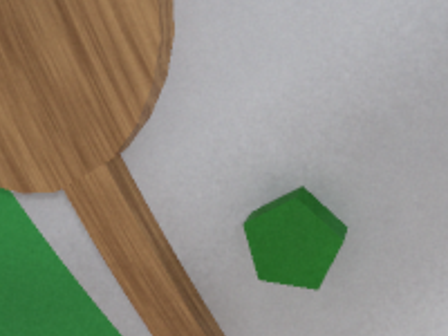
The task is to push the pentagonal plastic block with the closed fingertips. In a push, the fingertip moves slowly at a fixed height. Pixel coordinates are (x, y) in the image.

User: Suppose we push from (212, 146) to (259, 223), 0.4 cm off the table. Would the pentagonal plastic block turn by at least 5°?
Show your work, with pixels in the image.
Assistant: In the image, it goes mostly down.
The center of mass is at (294, 240).
The push's line passes left of the center of mass.
Pushing down, left of the center of mass, turns it counterclockwise.
Answer: Yes
